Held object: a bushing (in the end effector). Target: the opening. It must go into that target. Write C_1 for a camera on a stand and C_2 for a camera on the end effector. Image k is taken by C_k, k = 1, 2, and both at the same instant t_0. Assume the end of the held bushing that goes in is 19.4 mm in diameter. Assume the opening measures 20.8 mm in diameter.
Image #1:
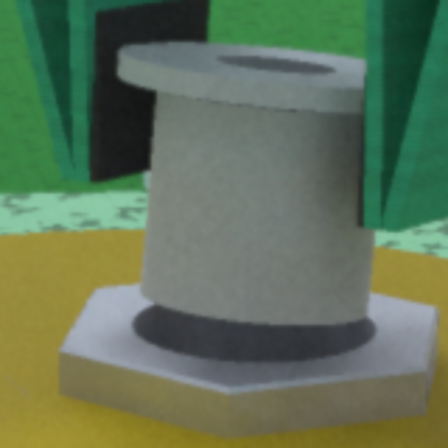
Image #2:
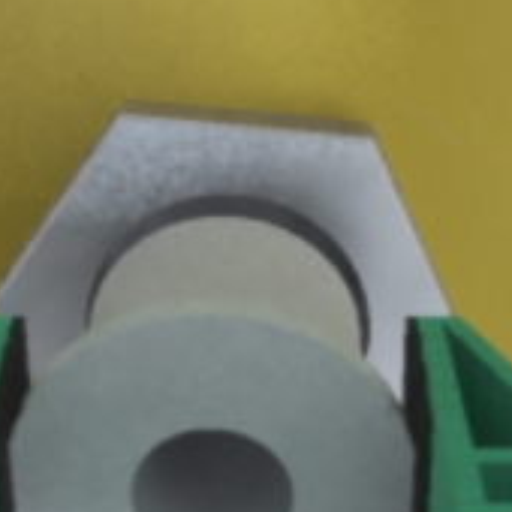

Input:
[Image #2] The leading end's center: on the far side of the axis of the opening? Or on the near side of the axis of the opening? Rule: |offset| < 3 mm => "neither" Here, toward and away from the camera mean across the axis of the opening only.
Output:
neither

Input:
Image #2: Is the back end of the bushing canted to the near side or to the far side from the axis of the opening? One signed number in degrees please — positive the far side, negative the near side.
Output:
7

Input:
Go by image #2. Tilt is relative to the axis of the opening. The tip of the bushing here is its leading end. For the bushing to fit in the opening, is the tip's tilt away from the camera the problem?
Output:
No
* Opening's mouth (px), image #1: (254, 325)
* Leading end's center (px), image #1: (254, 301)
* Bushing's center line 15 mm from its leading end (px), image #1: (270, 125)
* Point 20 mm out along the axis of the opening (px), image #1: (259, 95)
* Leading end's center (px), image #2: (225, 338)
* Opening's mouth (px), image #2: (227, 330)
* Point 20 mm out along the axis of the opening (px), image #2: (216, 449)
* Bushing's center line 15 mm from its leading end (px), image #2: (215, 452)
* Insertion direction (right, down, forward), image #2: [0.01, -0.44, 0.90]
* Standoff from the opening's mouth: 2 mm
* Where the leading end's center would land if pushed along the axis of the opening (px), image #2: (226, 326)
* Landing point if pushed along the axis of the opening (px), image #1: (253, 326)
